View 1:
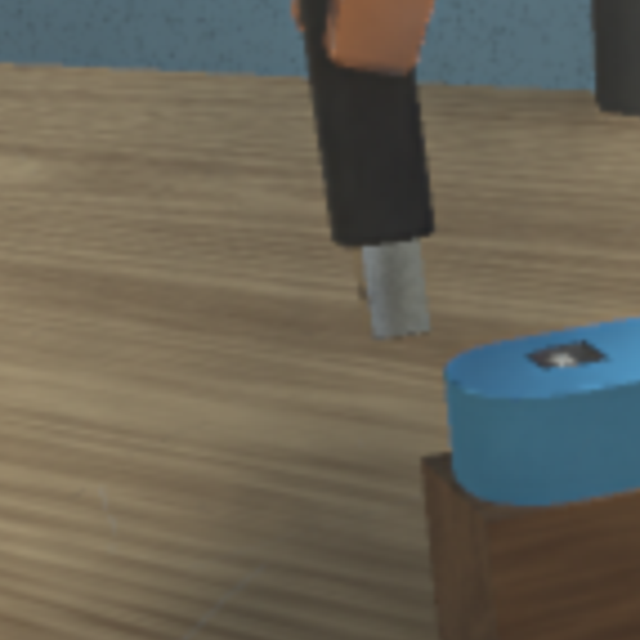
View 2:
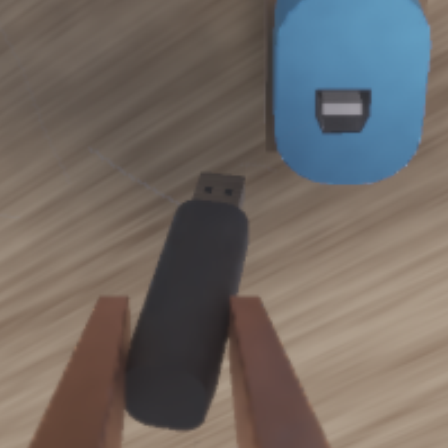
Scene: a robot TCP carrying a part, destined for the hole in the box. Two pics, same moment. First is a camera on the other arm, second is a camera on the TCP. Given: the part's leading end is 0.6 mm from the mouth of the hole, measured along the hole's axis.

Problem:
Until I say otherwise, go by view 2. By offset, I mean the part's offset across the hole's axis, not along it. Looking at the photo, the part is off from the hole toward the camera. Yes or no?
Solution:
No
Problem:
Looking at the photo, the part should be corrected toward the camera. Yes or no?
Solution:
Yes
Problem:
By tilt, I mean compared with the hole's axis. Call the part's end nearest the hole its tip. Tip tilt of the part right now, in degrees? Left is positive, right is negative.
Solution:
-7.4°
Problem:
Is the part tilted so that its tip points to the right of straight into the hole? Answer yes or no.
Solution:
yes
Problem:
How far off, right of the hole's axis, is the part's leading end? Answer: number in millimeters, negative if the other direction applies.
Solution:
-21.5
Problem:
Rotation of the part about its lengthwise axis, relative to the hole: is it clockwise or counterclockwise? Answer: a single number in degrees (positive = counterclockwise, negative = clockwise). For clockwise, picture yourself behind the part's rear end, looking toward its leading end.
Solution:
-2.4
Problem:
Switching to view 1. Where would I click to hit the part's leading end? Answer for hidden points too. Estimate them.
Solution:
(396, 333)
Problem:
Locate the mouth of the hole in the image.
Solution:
(565, 356)
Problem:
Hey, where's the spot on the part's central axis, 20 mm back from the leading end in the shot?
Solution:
(375, 174)
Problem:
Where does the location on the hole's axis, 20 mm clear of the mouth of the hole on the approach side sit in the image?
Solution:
(554, 192)
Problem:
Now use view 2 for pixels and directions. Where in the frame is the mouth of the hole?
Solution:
(342, 111)
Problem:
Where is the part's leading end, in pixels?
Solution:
(222, 190)
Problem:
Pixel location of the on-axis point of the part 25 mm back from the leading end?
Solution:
(198, 278)
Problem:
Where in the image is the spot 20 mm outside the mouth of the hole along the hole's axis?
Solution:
(353, 176)
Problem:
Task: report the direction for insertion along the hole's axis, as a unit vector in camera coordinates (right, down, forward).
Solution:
[0.07, -0.50, 0.86]
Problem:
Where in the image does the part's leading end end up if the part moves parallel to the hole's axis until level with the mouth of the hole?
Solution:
(223, 188)
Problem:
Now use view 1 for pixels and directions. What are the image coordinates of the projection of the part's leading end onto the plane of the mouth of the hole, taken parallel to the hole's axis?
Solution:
(397, 338)
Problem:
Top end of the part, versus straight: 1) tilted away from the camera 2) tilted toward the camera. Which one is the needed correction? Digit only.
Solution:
2
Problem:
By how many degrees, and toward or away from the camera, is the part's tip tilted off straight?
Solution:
7.2 degrees, toward the camera.
